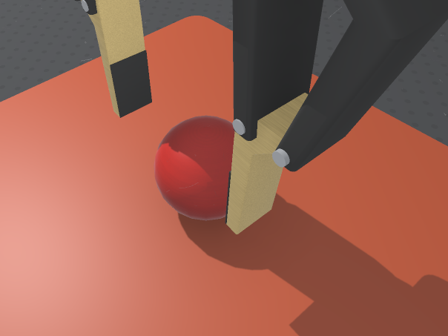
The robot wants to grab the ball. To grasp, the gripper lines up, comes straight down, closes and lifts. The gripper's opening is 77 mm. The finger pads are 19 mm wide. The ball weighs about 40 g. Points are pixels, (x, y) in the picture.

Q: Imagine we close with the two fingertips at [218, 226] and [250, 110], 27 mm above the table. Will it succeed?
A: Yes
